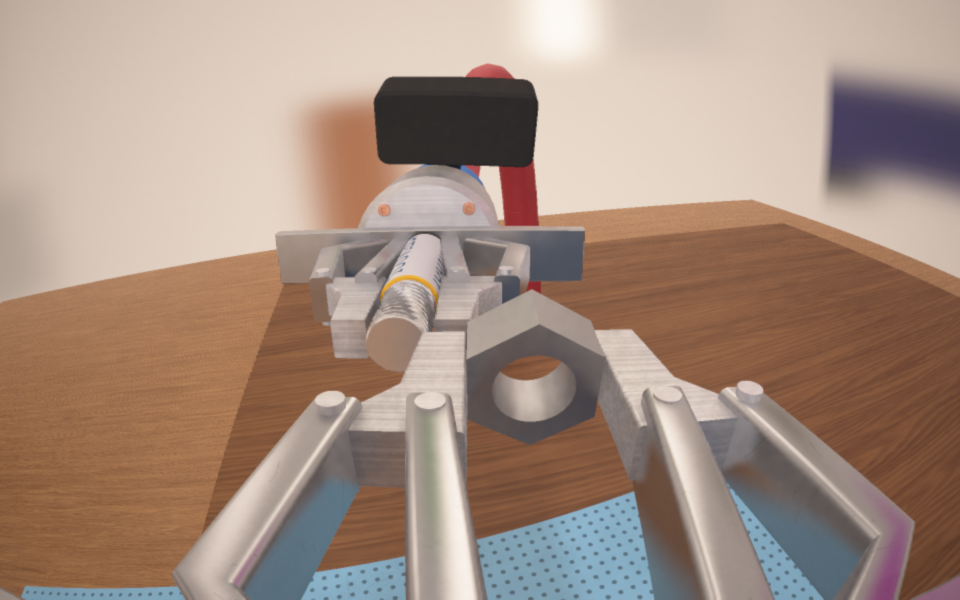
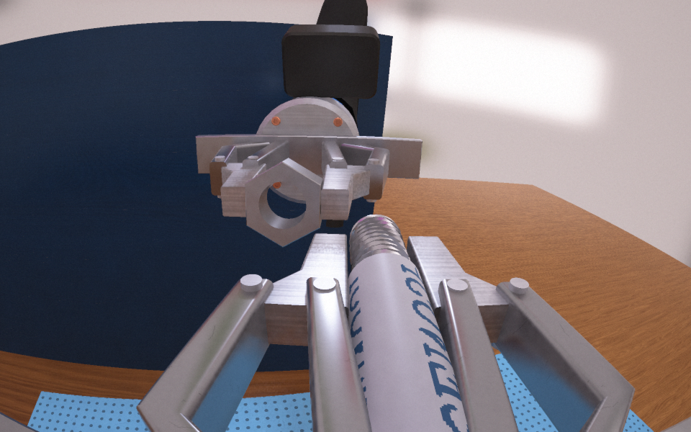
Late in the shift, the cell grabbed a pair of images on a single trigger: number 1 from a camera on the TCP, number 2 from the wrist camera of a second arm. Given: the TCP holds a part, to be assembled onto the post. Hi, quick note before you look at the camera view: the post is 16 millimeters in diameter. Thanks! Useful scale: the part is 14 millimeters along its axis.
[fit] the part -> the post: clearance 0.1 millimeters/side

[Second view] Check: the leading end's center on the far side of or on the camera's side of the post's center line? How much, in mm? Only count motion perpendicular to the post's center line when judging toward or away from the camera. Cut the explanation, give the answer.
Camera's side, 2 mm
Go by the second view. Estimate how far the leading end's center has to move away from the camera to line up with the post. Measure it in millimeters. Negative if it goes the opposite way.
2
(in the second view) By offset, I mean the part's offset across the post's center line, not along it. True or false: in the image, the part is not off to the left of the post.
False
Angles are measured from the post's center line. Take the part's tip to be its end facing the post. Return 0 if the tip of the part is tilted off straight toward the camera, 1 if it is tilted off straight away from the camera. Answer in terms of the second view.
0
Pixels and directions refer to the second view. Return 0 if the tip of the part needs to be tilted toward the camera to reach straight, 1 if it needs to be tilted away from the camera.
1
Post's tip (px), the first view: (396, 345)
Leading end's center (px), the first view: (528, 350)
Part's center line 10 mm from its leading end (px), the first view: (532, 378)
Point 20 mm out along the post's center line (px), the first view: (383, 388)
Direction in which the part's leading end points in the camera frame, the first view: [-0.01, -0.48, 0.88]
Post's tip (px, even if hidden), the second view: (374, 237)
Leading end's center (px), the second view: (282, 205)
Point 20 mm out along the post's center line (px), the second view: (370, 213)
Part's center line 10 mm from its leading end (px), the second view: (286, 199)
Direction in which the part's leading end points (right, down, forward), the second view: [0.01, 0.25, -0.97]
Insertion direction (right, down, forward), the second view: [0.01, 0.37, -0.93]
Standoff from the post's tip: 12 mm
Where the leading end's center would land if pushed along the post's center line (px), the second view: (275, 219)
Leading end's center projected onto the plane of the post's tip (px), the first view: (522, 326)
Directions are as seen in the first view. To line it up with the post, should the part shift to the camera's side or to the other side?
the other side
